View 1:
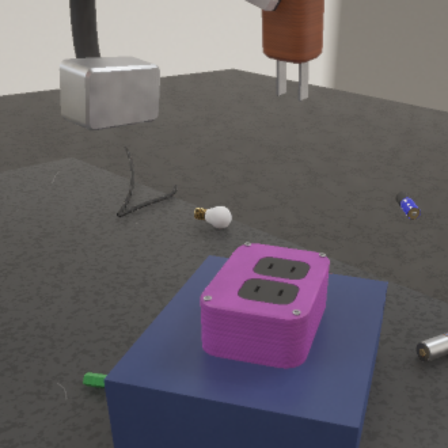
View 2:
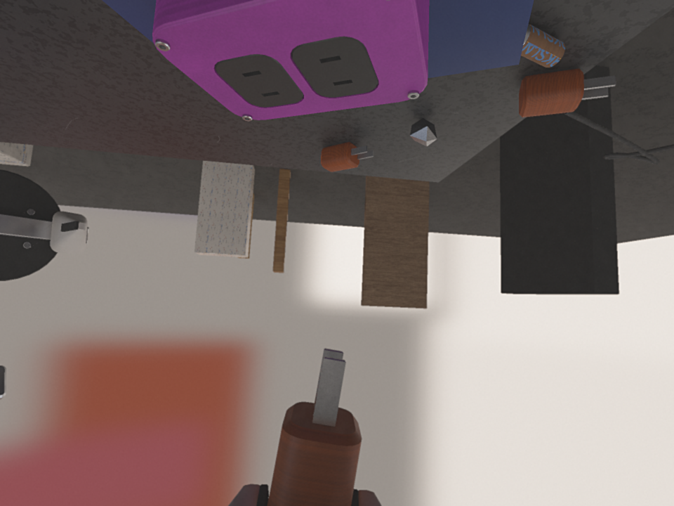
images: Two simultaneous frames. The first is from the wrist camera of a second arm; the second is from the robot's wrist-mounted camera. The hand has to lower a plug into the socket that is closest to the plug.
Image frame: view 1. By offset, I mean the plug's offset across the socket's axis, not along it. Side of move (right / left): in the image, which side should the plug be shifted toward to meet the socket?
Left
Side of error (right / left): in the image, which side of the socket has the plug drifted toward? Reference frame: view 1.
Right
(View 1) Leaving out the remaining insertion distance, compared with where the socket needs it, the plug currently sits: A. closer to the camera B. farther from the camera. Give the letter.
B
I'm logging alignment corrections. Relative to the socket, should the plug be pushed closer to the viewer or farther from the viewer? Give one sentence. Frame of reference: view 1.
It should be pushed closer to the viewer.
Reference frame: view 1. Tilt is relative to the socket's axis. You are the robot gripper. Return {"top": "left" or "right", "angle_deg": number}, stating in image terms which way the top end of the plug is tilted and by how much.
{"top": "left", "angle_deg": 2}
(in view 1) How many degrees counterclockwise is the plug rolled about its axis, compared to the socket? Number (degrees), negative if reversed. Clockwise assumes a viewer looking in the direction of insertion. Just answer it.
-21
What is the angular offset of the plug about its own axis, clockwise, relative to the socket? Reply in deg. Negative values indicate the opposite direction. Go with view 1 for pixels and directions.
21
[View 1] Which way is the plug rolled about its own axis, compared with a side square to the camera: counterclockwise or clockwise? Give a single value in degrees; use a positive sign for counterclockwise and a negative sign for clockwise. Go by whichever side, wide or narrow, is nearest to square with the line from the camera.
-35
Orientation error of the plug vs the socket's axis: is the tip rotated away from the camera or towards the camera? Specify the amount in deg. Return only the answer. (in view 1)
7° away
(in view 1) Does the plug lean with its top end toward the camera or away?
toward
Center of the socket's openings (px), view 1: (281, 267)
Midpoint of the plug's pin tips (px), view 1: (292, 96)
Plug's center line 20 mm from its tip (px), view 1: (292, 52)
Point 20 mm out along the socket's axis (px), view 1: (283, 234)
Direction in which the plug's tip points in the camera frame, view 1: [-0.01, 0.78, 0.63]
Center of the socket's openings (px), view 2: (336, 71)
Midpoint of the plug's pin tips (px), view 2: (334, 353)
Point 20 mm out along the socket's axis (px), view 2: (333, 129)
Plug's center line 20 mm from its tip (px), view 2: (322, 422)
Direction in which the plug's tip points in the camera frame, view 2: [0.17, -0.98, 0.09]
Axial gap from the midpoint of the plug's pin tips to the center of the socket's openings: 90 mm
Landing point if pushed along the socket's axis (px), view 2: (347, 70)
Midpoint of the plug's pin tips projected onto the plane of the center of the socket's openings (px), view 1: (284, 265)
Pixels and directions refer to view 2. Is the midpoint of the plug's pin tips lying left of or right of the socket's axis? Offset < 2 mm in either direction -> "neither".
Right
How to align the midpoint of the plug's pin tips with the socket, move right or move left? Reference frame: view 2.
Left
